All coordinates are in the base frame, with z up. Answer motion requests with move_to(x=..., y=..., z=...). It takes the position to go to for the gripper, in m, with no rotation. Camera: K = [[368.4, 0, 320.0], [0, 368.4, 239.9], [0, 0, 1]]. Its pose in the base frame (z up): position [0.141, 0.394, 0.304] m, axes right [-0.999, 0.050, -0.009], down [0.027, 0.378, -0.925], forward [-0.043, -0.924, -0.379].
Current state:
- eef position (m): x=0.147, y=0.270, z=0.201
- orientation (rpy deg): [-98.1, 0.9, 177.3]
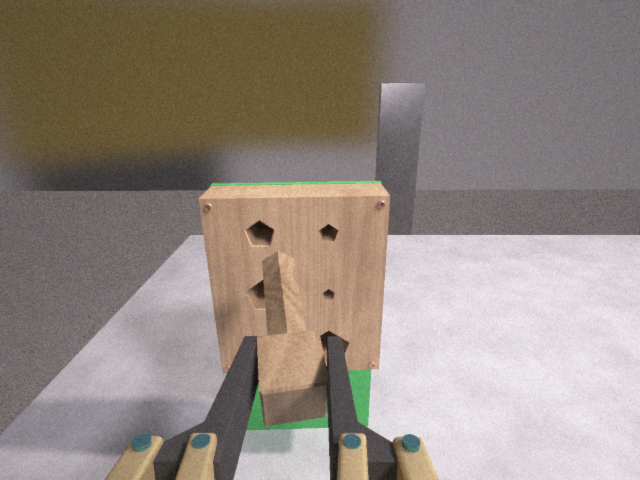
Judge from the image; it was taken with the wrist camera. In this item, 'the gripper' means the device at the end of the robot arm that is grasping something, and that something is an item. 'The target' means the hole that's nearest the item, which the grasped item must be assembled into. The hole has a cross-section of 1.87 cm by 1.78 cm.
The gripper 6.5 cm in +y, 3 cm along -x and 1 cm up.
move_to(x=0.117, y=0.335, z=0.211)
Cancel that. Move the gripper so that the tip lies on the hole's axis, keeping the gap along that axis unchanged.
move_to(x=0.162, y=0.270, z=0.201)
